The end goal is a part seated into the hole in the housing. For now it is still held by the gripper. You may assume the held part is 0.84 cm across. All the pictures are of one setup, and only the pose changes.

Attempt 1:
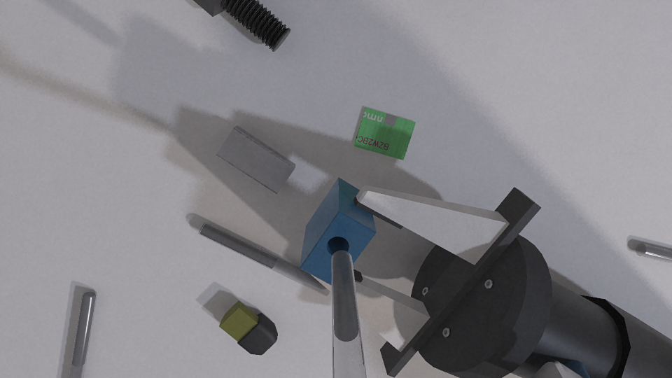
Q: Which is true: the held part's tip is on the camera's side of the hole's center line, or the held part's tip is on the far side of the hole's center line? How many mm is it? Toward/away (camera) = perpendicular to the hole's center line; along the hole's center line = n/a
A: 0 mm
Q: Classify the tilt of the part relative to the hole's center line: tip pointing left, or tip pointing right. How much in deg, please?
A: 1° left
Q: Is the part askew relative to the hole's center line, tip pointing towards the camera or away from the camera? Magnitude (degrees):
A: 5° away
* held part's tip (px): (341, 258)
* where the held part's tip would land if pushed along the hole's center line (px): (341, 245)

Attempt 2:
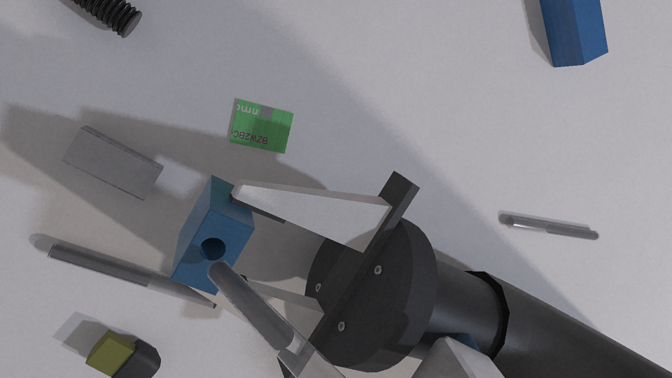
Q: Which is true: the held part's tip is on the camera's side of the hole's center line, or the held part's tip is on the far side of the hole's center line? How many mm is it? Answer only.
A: 4 mm to the far side
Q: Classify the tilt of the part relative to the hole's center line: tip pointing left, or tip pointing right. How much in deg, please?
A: 21° left
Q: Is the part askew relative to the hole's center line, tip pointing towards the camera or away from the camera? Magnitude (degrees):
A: 4° away
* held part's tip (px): (217, 269)
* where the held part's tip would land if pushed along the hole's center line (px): (217, 259)

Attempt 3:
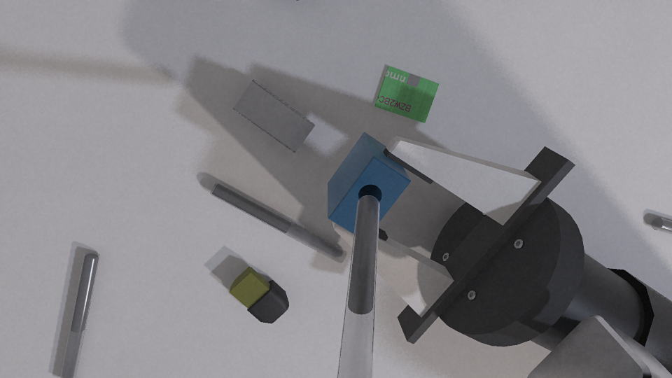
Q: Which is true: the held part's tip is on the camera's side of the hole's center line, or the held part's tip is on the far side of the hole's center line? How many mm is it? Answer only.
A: 2 mm to the camera's side
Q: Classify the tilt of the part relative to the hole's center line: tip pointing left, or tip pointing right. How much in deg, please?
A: 11° right
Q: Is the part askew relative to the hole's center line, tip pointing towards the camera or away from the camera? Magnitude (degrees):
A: 11° towards
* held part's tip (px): (368, 203)
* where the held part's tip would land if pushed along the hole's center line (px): (365, 192)
